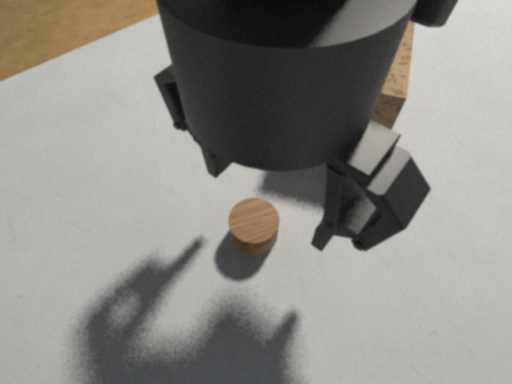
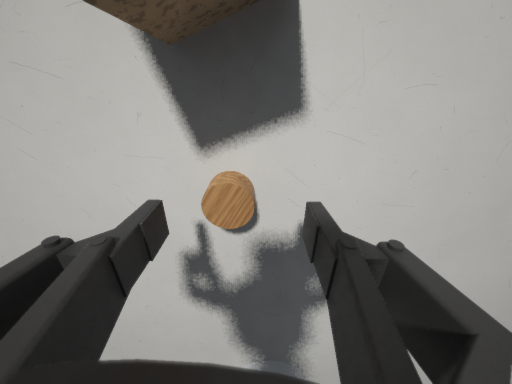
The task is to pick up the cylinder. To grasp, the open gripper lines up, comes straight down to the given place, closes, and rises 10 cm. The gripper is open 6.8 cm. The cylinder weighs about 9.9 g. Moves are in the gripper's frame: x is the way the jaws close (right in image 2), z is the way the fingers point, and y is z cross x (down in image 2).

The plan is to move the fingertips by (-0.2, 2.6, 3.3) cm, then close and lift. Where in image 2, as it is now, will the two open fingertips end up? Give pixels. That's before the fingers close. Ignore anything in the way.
(188, 222) and (286, 223)

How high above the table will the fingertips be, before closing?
1.0 cm

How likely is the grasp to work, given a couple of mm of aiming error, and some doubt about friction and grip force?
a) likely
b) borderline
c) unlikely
b

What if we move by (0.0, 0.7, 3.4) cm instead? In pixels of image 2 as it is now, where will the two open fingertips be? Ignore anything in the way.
(188, 197) and (292, 198)

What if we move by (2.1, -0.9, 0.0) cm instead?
(206, 201) and (350, 203)

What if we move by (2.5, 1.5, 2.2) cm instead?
(225, 218) and (334, 220)

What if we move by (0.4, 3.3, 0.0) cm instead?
(183, 266) and (304, 268)

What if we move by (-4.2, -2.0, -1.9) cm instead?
(24, 199) and (208, 201)

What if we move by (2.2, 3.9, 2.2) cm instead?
(222, 248) and (323, 249)

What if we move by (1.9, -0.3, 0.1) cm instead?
(203, 210) and (342, 212)

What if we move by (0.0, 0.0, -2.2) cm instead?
(144, 247) and (315, 249)
